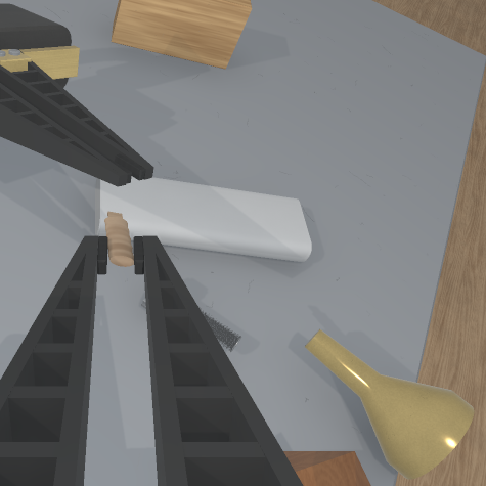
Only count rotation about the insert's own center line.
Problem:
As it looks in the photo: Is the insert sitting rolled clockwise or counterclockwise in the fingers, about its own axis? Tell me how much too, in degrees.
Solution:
clockwise, 13 deg

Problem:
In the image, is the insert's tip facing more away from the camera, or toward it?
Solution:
away

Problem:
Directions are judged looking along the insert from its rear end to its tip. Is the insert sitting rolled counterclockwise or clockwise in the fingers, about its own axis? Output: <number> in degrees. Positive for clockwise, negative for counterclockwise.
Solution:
+13

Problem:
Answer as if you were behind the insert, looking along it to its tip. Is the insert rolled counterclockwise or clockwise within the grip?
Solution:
clockwise
